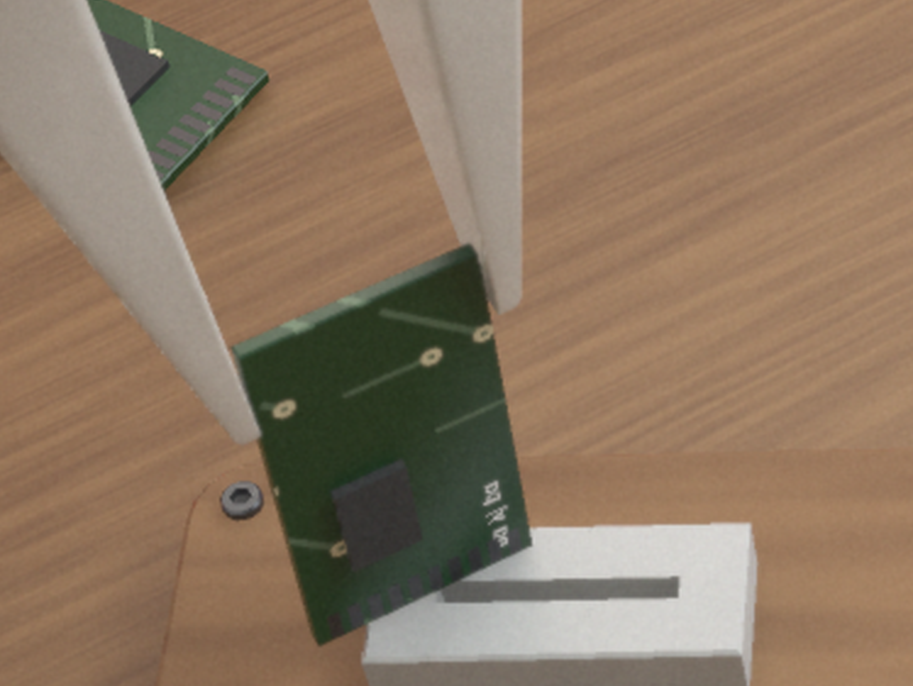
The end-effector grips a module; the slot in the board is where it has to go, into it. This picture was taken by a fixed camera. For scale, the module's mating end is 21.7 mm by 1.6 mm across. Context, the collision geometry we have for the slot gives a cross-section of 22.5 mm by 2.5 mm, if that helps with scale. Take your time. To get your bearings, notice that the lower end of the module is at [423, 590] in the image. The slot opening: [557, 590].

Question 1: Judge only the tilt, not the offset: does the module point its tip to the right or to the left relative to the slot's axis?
left
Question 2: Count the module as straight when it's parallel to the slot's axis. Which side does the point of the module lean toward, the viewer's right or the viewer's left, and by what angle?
The viewer's left, 2°
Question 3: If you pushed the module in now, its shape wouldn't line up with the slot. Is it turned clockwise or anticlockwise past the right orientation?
It's turned anticlockwise past it.
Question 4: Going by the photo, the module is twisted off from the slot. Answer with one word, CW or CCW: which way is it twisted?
CCW
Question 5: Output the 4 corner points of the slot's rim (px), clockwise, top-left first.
[438, 581], [680, 576], [678, 598], [435, 603]
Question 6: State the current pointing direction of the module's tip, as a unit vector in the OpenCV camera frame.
[-0.03, 0.62, 0.78]
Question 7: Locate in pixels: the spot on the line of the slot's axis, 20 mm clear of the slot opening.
[524, 462]
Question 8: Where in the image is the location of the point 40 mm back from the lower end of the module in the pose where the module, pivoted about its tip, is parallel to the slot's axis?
[339, 321]
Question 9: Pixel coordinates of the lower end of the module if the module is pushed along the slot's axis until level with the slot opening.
[424, 594]
